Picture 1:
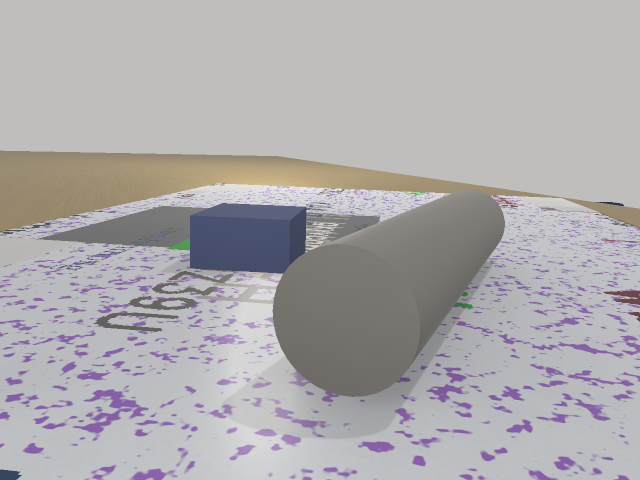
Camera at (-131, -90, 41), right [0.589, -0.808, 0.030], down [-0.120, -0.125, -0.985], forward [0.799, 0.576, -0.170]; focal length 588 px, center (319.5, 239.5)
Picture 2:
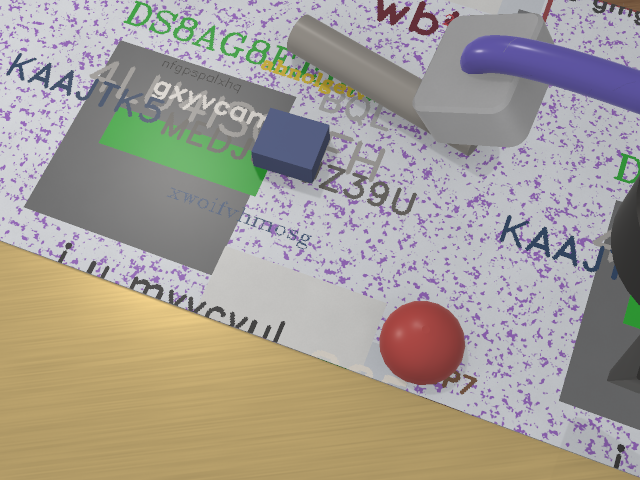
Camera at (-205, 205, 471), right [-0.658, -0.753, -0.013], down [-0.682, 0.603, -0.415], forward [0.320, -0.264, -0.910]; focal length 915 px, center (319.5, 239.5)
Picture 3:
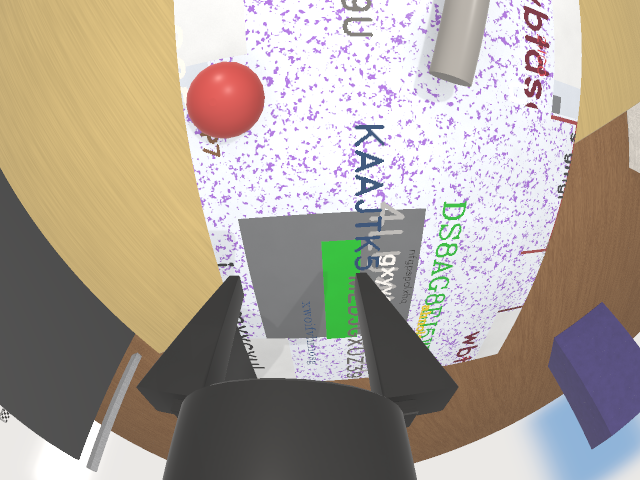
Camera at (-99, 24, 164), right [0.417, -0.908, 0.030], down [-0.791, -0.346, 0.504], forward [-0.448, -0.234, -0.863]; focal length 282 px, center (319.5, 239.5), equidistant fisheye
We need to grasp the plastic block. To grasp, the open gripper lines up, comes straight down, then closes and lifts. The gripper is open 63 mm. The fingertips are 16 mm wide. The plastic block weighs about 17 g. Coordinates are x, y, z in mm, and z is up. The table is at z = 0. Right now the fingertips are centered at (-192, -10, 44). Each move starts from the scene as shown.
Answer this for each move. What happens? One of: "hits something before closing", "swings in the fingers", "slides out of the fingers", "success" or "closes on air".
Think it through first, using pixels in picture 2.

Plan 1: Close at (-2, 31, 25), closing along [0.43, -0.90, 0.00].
Open fingertips: (303, 182) and (347, 93)
Their height above the table: 25 mm
Way in: clear.
Between the pads: nothing. They close 9 mm short of it.
Answer: closes on air

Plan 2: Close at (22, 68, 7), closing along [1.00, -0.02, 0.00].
Open fingertips: (218, 128) and (285, 200)
Their height above the table: 7 mm
Way in: clear.
The fingers overlap it by 10 mm from their tips.
They meet a corner or a slope.
That's too steep for friction to hold.
Answer: slides out of the fingers

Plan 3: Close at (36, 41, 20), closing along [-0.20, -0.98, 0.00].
Open fingertips: (220, 133) and (316, 86)
Their height above the table: 20 mm
Way in: clear.
Between the pads: nothing. They close 3 mm short of it.
Answer: closes on air

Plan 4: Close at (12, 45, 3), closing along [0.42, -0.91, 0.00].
Open fingertips: (269, 198) and (313, 112)
Their height above the table: 3 mm
Way in: clear.
The fingers overlap it by 14 mm from their tips.
Width at the pads: 31 mm
Once gripped, the pads press on it head-on.
Weight: about 17 g
Center of mass: (291, 145), 2 mm horizontally from the middle of where it's gripped
The pads can hold that.
Answer: success

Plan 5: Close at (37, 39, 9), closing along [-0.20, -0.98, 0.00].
Open fingertips: (225, 139) and (318, 93)
Their height above the table: 9 mm
Way in: clear.
The fingers overlap it by 8 mm from their tips.
They meet a corner or a slope.
That's too steep for friction to hold.
Answer: slides out of the fingers
